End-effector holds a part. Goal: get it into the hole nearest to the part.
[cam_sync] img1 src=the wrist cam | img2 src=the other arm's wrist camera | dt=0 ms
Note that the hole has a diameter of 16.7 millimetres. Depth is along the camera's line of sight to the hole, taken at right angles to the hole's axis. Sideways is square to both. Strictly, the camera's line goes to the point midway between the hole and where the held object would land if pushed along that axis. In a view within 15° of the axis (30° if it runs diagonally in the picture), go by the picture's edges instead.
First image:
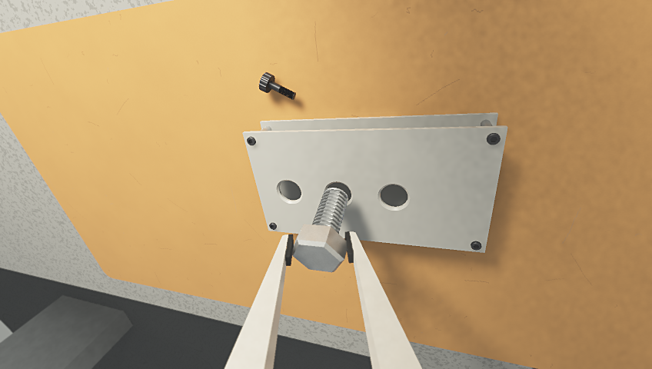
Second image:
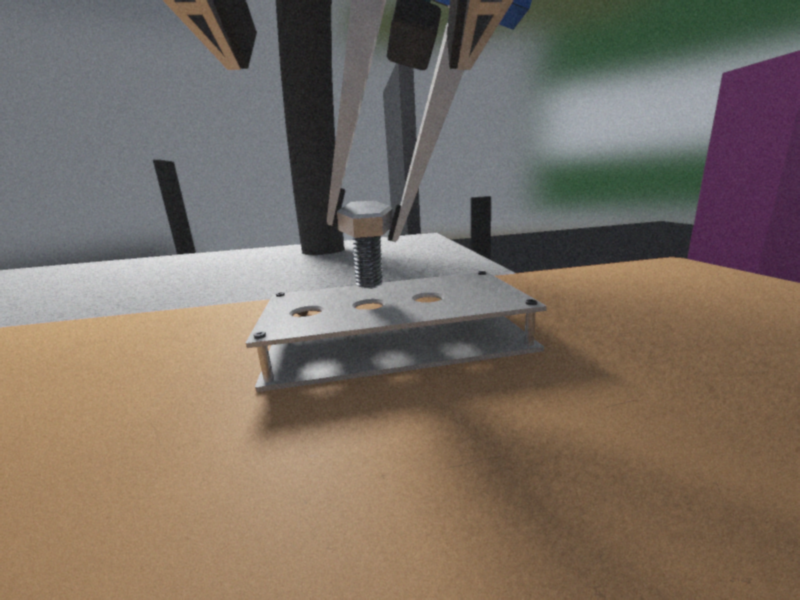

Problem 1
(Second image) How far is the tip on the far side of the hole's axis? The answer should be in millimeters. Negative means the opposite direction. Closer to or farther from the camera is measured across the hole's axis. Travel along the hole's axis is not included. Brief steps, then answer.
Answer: The second image: tip at (369, 282), hole at (368, 303)
The first image: tip at (335, 196), hole at (338, 194)
Let g be the gap along the axis, d the offset away from the second image's camera, and s the offset to the right in the second image
s ≈ 1.6 mm
In the second image it looks 12.1 mm out along the axis: 0.95 g + 0.32 d = 12.1
In the first image it looks 1.7 mm out along the axis: 0.57 g - 0.74 d - 0.35 s = 1.7
Solving: g = 10.9 mm, d = 5.4 mm
Answer: 5.4
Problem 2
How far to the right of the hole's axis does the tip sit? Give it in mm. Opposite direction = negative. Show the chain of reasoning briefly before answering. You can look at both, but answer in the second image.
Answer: Tip at (369, 282), hole at (368, 303)
Gap along the axis ≈ 10.9 mm
Pushed straight in, it lands at (371, 300)
Its miss has a component of 2.7 px right
Scale that way ≈ 1.73 px/mm
Offset = 2.7 / 1.73 = 1.6 mm
Answer: 1.6
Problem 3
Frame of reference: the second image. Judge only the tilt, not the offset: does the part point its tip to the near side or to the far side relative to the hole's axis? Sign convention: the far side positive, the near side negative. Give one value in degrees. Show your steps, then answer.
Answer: If it were straight, the part would be seen about 75° from end-on
It's seen about 62° from end-on
Its rear end leans 75 - 62 = 13° to the near side, so its tip points to the far side
Answer: 13
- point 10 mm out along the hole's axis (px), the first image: (334, 202)
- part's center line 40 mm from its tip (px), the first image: (318, 251)
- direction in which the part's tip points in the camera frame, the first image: [0.25, -0.67, 0.70]
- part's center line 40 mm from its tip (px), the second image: (365, 215)
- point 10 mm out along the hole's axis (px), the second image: (367, 287)
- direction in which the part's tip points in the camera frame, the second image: [0.01, 0.86, 0.52]
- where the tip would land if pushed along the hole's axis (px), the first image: (340, 187)
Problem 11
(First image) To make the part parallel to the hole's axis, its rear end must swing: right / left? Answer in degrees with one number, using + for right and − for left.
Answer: -7
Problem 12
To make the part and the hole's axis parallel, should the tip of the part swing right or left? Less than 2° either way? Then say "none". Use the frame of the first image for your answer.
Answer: right
